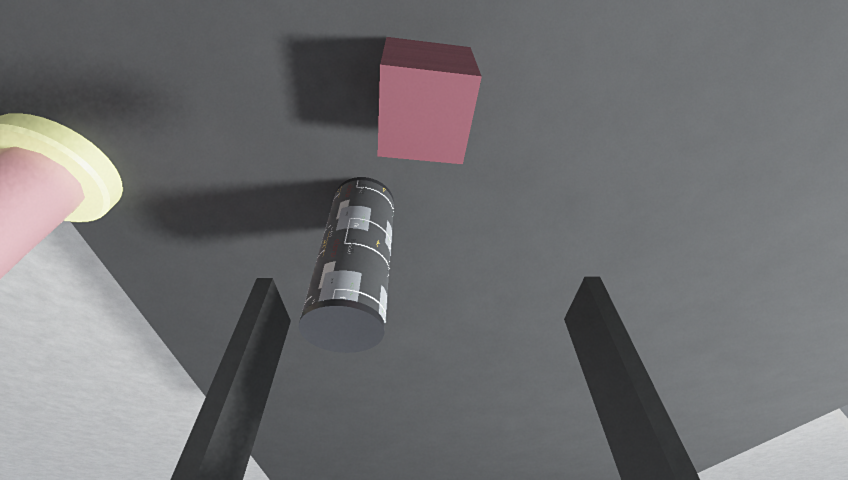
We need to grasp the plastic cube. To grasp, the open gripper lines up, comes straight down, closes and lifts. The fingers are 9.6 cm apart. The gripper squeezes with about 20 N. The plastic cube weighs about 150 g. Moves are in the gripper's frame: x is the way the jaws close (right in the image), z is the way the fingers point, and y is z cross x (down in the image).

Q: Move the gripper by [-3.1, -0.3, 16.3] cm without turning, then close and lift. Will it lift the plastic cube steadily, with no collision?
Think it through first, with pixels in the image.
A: Open fingertips: [301, 96] and [448, 97]
Their height above the table: 2.3 cm
Way in: a finger hits the plastic cube at [458, 135].
Answer: No
